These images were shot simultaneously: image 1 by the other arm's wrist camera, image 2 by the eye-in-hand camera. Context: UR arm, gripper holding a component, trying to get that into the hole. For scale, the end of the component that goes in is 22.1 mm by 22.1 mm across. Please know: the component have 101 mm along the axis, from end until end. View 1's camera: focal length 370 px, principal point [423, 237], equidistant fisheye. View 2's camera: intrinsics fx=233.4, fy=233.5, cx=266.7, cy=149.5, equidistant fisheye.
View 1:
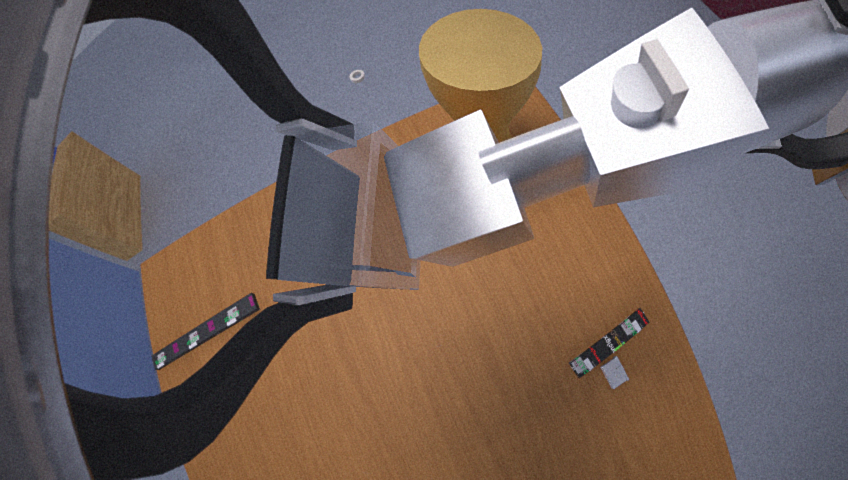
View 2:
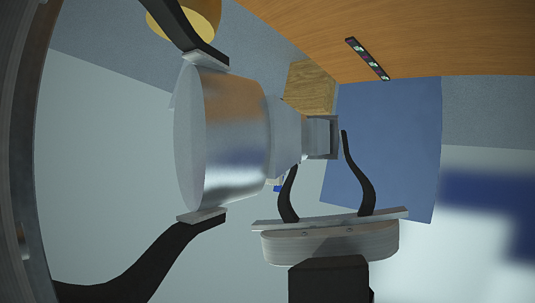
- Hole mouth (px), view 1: [399, 217]
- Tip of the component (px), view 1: [417, 215]
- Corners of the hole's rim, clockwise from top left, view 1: [382, 148], [420, 181], [414, 273], [372, 265]
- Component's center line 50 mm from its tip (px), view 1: [640, 131]
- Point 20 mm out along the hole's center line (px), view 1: [491, 216]
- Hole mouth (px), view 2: [316, 137]
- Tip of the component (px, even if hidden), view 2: [315, 137]
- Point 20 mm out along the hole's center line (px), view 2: [313, 134]
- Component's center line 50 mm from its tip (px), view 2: [273, 137]
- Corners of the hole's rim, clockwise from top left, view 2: [300, 121], [332, 120], [332, 153], [300, 153]
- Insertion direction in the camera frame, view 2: [0.31, 0.02, 0.95]
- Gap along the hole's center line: 4.3 mm
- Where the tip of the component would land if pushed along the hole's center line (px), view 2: [316, 137]
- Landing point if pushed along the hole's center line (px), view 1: [399, 216]

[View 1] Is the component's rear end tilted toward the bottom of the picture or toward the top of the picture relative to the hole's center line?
Up

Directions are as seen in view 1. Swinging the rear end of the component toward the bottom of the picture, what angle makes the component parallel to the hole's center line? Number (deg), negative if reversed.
20

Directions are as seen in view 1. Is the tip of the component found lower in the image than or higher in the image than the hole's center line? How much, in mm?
Higher, 0.2 mm

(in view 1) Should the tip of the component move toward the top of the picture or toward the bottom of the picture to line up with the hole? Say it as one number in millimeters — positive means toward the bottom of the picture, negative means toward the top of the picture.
0.2

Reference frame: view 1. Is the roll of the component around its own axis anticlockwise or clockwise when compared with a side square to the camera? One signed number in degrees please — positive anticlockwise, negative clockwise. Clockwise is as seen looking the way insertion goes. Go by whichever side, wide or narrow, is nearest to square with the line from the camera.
-19

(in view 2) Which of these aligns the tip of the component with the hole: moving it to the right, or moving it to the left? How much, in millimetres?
Right, 0.2 mm

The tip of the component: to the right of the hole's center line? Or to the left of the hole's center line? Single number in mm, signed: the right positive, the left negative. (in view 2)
-0.2

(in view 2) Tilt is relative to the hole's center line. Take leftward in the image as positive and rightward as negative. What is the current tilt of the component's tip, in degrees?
-19°

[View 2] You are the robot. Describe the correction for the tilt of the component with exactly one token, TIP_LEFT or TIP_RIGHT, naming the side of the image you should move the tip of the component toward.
TIP_LEFT

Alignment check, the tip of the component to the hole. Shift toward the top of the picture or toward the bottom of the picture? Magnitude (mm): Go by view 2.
Up, 0.3 mm
